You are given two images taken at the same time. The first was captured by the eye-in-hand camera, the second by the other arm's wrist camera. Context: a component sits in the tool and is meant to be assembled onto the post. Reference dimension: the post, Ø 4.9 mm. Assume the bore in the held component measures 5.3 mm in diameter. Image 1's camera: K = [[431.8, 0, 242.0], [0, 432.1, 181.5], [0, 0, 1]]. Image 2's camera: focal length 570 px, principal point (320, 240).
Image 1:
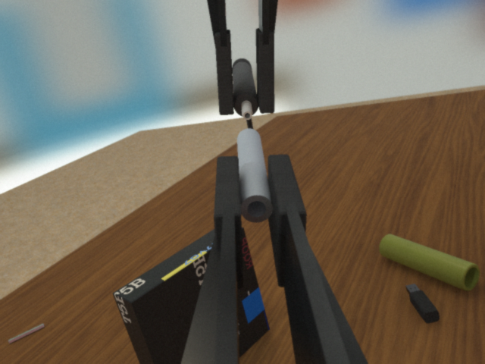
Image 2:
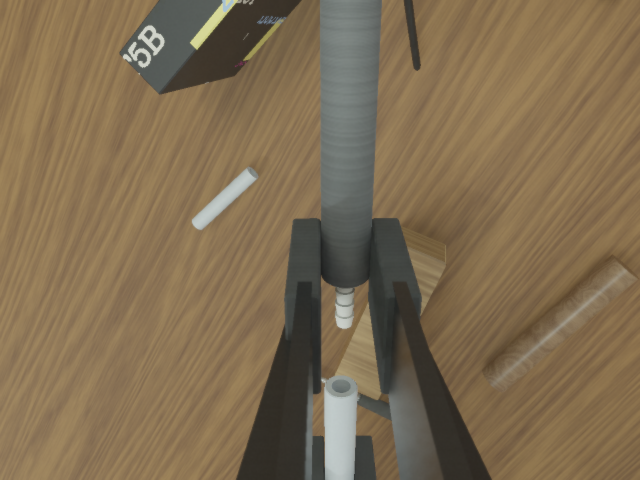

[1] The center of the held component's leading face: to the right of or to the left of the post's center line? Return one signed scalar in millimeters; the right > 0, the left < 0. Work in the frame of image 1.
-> -1

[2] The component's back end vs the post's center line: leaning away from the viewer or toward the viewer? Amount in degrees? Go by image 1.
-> 0.0 deg

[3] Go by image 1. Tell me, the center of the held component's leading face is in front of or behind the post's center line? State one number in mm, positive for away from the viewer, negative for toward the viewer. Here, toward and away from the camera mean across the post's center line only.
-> 2

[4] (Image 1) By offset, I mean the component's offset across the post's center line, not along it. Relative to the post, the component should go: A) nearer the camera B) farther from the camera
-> A
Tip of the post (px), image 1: (247, 115)
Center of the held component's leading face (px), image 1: (248, 139)
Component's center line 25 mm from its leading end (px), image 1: (251, 166)
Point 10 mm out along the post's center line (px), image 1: (248, 123)
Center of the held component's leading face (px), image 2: (341, 386)
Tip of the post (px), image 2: (344, 323)
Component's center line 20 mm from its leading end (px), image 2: (340, 436)
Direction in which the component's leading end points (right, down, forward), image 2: [0.00, -0.87, -0.49]
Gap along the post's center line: 23 mm
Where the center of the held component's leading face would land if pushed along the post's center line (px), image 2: (342, 319)
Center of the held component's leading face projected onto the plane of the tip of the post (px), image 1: (246, 119)
